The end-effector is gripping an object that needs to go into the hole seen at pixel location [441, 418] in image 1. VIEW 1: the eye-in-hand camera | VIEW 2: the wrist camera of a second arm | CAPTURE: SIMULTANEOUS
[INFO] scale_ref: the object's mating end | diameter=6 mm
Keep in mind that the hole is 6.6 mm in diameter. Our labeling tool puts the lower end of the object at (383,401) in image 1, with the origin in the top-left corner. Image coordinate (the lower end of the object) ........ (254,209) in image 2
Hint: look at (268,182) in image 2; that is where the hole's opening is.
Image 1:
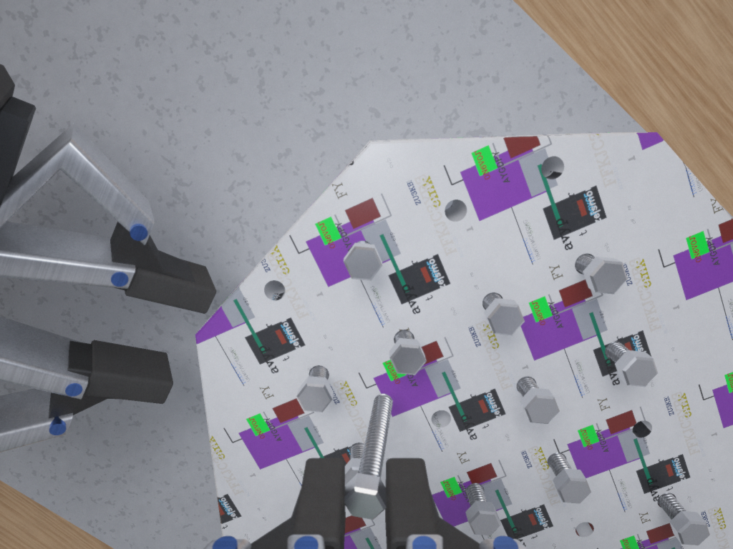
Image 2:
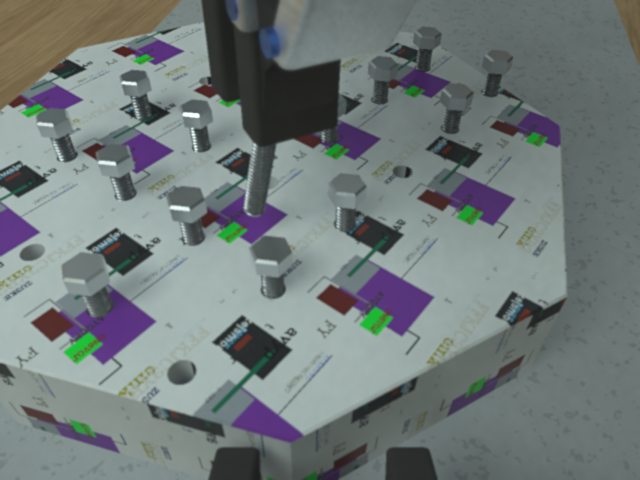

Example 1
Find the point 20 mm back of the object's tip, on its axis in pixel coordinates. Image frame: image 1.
(374,446)

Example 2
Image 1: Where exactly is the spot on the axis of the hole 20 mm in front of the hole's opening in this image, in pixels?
(451,455)

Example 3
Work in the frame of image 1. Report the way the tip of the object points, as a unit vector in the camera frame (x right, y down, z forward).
[0.15, -0.39, 0.91]

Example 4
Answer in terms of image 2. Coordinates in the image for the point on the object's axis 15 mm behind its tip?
(260,169)

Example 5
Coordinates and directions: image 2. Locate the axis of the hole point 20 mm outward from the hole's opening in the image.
(264,129)

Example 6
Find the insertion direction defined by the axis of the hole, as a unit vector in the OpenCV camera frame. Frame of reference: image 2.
[-0.02, 0.70, 0.71]

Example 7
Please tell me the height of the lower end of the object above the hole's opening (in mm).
9.8

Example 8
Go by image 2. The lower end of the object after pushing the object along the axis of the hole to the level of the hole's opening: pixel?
(256,234)

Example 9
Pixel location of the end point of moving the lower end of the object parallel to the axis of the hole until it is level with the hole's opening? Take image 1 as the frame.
(382,385)

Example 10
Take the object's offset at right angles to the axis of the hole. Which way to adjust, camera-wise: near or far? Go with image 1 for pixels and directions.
Far.

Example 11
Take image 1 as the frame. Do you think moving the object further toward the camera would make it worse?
Yes

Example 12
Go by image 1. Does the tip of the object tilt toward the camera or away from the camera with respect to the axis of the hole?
toward

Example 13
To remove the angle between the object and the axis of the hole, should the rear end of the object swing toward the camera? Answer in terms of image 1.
yes

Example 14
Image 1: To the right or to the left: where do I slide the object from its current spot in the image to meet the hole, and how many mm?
To the right, 17.3 mm

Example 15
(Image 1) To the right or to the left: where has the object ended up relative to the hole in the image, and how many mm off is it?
To the left, 17.3 mm

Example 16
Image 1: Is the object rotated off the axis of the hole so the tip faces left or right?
right

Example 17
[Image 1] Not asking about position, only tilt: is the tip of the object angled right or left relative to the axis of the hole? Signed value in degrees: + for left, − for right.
-10
